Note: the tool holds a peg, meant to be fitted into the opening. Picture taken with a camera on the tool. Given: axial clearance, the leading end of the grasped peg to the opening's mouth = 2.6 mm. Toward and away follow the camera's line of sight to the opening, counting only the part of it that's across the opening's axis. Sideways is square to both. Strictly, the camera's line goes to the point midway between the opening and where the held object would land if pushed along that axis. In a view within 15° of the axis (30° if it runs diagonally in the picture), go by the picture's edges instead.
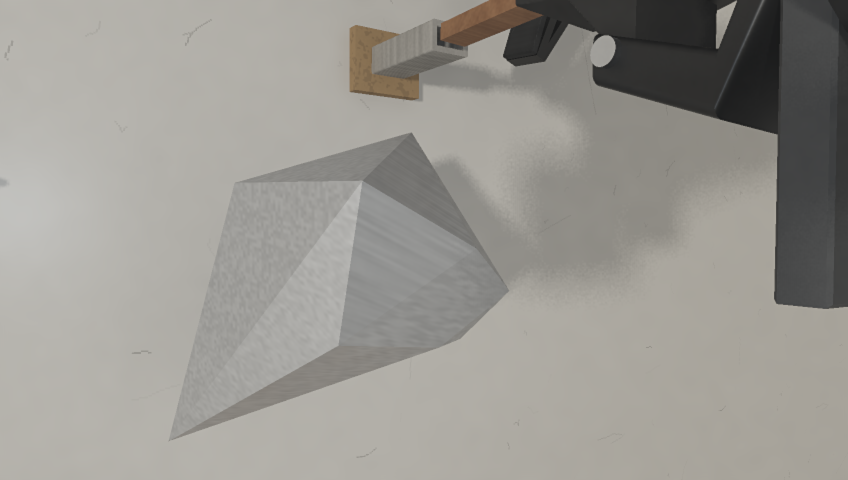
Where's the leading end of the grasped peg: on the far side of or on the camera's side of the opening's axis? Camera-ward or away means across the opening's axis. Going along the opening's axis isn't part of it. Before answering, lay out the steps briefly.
Tip at (453, 35), opening at (450, 38)
Gap along the axis ≈ 2.6 mm
Pushed straight in, it lands at (446, 37)
Its miss has a component of 3.5 px towards the camera
Scale that way ≈ 3.1 px/mm
Offset = 3.5 / 3.1 = 1.1 mm
Final answer: camera's side
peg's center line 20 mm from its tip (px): (509, 10)
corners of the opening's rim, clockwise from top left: (437, 25), (463, 31), (463, 50), (437, 44)
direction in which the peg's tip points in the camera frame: [-0.57, -0.01, 0.82]
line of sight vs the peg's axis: 41°
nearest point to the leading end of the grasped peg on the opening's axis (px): (457, 35)
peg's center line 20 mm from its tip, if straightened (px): (509, 12)
